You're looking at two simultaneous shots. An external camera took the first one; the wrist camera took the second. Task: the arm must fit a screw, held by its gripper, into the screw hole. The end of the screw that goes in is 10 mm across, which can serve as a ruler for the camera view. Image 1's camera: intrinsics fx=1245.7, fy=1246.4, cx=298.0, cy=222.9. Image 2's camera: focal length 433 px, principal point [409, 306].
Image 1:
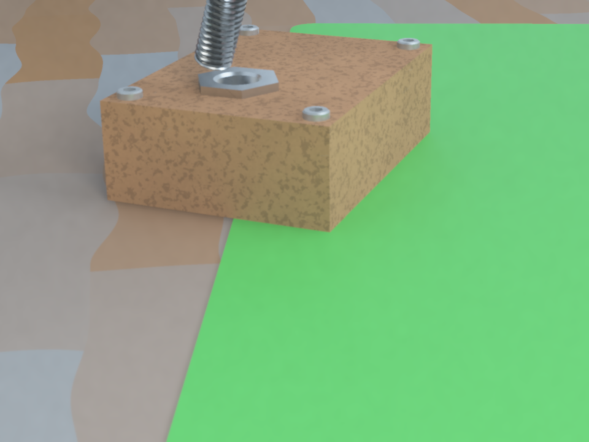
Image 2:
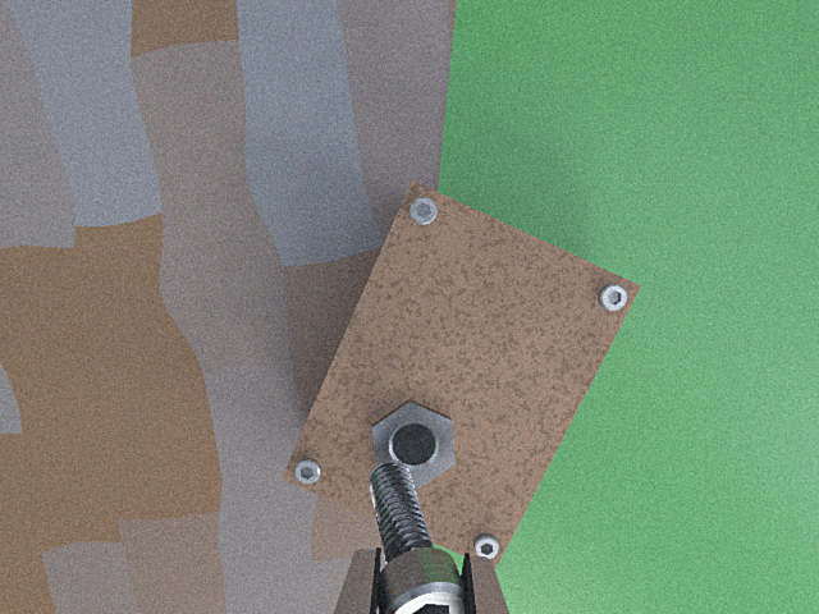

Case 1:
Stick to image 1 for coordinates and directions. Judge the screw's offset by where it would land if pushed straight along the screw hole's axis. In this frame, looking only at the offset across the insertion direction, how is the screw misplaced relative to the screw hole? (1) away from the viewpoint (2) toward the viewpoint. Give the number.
2
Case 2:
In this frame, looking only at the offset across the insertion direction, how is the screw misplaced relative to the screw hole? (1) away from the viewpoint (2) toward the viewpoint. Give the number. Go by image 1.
2
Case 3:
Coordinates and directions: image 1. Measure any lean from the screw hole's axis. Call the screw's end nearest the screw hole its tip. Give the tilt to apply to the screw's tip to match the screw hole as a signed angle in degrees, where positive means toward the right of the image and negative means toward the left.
+13°
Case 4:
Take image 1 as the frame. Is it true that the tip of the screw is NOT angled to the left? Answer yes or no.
no
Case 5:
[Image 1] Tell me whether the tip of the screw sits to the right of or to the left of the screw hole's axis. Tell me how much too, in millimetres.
6.2 mm left
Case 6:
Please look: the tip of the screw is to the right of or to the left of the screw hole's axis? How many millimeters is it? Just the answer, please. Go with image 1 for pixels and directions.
6.2 mm left
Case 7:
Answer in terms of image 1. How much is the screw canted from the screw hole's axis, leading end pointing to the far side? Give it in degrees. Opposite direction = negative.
+16
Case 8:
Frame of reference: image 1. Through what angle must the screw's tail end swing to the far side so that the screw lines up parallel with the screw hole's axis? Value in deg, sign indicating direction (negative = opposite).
+16
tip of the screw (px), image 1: [212, 60]
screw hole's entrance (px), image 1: [237, 78]
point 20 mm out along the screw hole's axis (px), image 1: [235, 1]
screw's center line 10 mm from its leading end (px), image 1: [220, 26]
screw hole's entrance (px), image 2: [413, 446]
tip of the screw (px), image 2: [388, 475]
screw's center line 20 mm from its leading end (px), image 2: [408, 548]
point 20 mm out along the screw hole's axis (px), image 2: [414, 488]
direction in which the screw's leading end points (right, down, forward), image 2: [-0.24, -0.38, 0.90]
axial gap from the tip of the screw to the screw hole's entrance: 5.9 mm
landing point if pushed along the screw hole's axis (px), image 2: [389, 463]
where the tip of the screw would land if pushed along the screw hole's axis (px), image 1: [213, 83]
